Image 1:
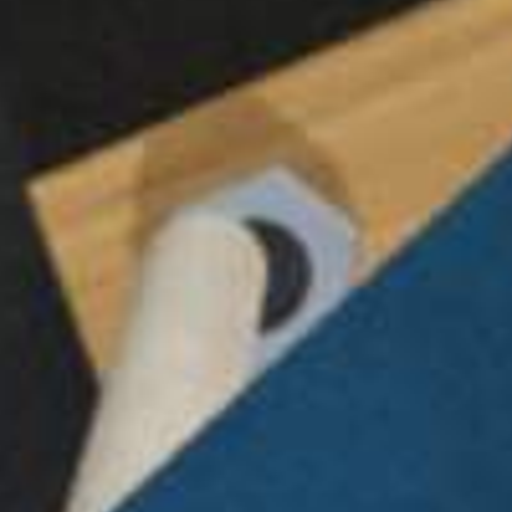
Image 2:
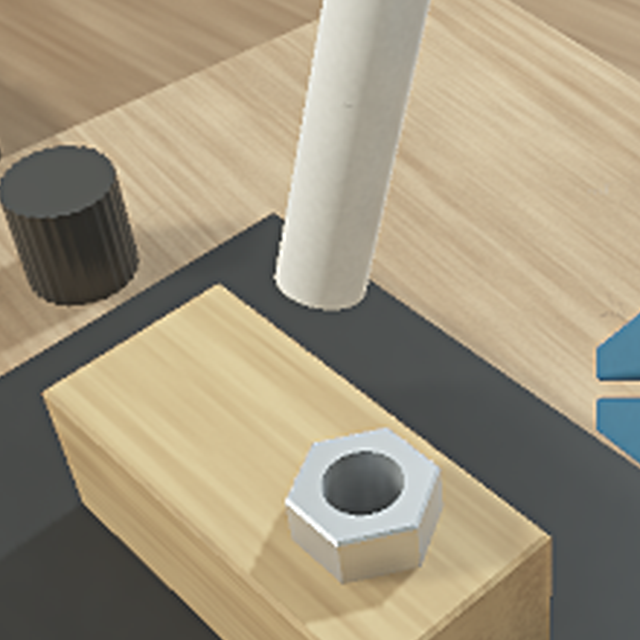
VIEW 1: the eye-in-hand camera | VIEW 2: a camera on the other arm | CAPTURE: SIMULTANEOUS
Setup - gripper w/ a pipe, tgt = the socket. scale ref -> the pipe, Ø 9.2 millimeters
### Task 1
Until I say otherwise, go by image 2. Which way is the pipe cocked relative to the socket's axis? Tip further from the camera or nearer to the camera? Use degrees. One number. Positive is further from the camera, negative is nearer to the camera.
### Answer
-7

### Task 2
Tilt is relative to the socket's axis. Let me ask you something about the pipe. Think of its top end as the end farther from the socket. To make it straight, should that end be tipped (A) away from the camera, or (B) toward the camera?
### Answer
B

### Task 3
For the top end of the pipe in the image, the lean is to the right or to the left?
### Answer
right

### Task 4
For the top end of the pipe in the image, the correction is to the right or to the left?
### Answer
left

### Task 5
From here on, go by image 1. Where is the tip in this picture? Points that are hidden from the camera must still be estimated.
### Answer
(202,273)

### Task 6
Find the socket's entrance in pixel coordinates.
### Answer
(253,277)

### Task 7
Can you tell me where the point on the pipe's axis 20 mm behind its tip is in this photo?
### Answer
(178,374)

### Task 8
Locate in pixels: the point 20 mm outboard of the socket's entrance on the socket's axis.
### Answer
(225,287)

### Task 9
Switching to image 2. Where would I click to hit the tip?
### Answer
(320,282)

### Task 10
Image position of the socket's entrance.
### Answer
(362,482)

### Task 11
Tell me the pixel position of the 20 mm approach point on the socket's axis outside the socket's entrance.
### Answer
(346,364)

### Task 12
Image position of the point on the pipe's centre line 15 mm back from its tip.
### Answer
(346,152)

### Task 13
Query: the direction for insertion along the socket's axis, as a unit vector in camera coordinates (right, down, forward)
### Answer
[0.04, 0.68, 0.73]

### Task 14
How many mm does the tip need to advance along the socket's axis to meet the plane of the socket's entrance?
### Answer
33 mm

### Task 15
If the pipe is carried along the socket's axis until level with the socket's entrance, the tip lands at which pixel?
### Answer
(350,488)

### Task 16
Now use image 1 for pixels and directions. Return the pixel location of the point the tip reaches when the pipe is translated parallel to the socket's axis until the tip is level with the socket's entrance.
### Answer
(251,258)

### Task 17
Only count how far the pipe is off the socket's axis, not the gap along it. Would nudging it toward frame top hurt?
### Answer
Yes

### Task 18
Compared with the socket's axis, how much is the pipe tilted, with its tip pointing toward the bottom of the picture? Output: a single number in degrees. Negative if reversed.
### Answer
-17
